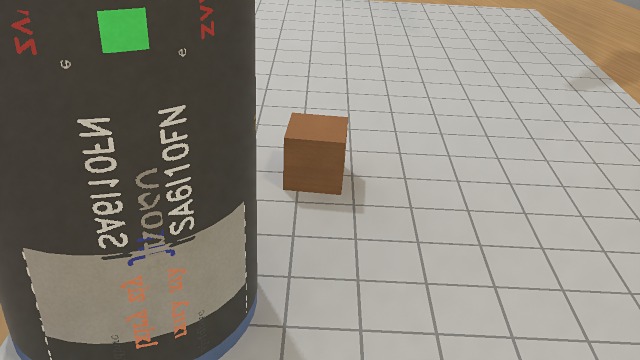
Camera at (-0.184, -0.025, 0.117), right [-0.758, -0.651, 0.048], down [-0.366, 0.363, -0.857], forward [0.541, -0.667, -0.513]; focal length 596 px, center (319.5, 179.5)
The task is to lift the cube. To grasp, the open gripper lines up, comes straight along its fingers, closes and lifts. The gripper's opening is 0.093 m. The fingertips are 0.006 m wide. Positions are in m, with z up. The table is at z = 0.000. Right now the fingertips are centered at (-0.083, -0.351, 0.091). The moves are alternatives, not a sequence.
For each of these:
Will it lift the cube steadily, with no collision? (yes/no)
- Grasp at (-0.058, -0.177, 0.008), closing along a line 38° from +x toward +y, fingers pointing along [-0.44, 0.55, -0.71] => yes
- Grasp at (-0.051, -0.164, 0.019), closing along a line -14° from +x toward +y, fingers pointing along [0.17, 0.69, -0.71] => no
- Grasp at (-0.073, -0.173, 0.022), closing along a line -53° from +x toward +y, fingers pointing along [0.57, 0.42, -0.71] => no
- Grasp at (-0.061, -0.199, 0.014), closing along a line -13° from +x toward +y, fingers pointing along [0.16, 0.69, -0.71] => no
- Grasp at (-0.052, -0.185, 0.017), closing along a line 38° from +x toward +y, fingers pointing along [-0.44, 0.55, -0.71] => yes
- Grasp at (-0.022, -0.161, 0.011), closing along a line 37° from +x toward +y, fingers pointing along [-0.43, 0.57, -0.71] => no
